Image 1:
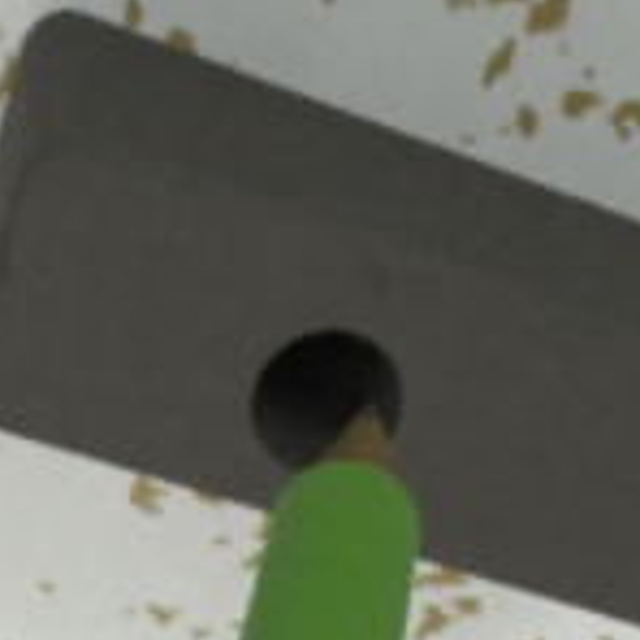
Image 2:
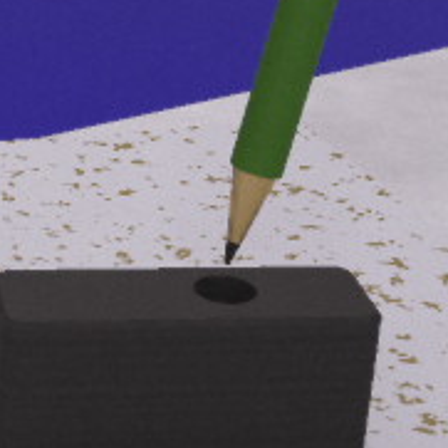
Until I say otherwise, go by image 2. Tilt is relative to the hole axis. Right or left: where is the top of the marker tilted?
right
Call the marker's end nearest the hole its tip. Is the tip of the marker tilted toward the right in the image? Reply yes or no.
no
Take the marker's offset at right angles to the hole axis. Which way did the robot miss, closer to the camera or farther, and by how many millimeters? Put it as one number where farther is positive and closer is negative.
-4 mm
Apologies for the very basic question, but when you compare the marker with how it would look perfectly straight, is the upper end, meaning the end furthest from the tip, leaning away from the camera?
Yes
